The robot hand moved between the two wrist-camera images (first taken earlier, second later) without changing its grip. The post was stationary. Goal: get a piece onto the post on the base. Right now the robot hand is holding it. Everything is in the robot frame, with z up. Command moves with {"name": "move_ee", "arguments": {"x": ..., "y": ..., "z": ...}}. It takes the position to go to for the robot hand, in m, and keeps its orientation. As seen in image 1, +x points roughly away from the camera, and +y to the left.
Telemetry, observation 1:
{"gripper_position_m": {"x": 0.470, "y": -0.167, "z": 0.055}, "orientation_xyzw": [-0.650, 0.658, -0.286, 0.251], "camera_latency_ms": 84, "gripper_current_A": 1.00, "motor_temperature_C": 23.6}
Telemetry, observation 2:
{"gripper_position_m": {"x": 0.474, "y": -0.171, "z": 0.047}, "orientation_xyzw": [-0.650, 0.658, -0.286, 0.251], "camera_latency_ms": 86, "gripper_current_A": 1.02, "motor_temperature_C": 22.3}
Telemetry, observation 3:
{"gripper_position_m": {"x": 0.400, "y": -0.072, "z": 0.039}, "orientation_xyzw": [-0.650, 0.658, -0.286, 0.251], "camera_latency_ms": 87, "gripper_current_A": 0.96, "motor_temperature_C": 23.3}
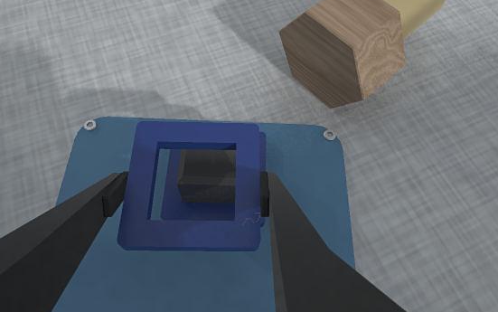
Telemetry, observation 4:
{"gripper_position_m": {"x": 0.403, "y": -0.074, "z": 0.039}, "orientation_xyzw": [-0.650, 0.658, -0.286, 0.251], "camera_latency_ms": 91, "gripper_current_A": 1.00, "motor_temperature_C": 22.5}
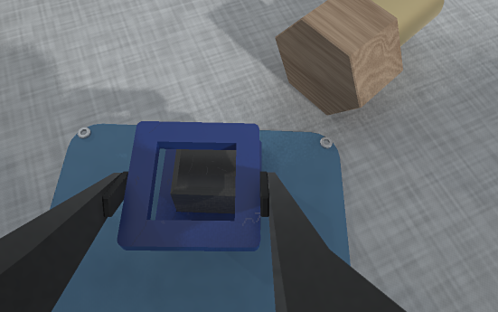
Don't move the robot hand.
{"name": "move_ee", "arguments": {"x": 0.403, "y": -0.074, "z": 0.039}}
